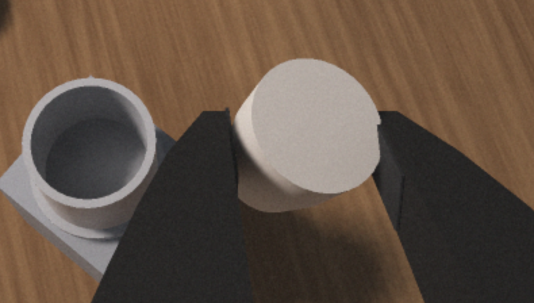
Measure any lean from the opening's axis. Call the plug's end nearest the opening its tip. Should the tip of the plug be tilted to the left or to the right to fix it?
The tip should be tilted to the right.
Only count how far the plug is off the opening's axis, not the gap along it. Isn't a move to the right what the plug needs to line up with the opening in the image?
No
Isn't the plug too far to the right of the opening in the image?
Yes
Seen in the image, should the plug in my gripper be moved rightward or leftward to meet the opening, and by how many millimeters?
Leftward, 36.0 mm
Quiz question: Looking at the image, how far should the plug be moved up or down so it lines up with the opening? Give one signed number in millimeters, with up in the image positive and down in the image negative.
+6.2 mm
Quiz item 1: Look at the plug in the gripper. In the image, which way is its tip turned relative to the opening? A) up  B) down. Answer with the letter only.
B
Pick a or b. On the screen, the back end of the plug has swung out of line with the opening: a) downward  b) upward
b
